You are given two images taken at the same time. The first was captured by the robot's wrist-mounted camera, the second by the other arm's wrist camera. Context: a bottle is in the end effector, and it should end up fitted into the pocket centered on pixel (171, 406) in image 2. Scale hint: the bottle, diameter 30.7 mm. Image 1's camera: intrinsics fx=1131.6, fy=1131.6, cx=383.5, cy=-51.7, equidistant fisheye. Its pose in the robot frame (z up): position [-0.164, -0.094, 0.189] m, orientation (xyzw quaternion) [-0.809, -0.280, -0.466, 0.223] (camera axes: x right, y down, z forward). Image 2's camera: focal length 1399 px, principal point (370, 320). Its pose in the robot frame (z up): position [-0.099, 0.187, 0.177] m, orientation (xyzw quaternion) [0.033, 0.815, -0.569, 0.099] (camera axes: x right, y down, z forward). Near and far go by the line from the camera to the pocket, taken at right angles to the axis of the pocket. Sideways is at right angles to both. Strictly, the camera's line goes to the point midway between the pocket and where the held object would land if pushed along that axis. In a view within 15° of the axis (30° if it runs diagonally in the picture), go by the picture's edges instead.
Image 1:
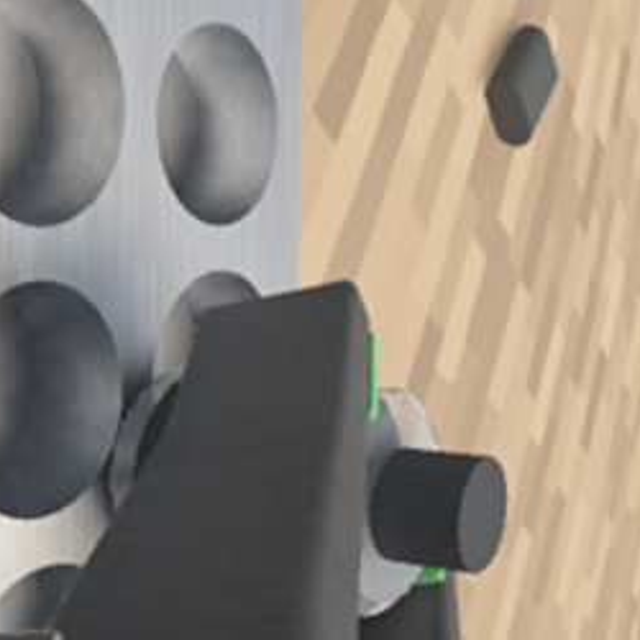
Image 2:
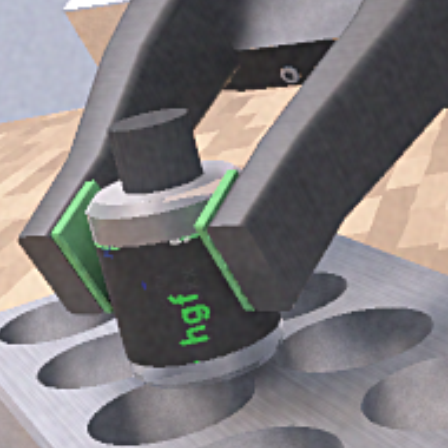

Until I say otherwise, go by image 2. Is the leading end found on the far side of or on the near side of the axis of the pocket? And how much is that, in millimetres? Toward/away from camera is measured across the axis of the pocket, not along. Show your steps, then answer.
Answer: Image 2: leading end at (210, 360), pocket at (171, 406)
Image 1: leading end at (172, 465), pocket at (219, 370)
Let g be the gap along the axis, d the offset away from image 2's camera, and s the offset to the right in image 2
s ≈ 9.3 mm
In image 2 it looks 6.6 mm out along the axis: 0.93 g + 0.36 d - 0.01 s = 6.6
In image 1 it looks 15.0 mm across the axis (down is positive): 1.0 d - 0.06 s = 15.0
Solving: g = 1.2 mm, d = 15.6 mm
Answer: far side, 15.6 mm
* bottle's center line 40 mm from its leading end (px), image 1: (422, 507)
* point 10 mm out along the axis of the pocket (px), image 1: (273, 377)
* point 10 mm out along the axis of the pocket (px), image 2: (157, 356)
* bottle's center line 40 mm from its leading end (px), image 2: (159, 164)
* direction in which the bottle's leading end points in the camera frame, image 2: [0.20, 0.92, 0.33]
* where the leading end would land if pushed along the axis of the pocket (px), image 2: (211, 365)
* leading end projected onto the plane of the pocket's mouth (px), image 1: (166, 464)
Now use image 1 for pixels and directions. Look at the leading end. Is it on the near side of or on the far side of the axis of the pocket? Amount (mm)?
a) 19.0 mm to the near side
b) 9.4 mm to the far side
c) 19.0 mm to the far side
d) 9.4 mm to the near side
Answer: d
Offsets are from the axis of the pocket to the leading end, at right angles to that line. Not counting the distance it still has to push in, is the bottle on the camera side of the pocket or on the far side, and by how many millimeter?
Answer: On the camera side, 9.4 mm.
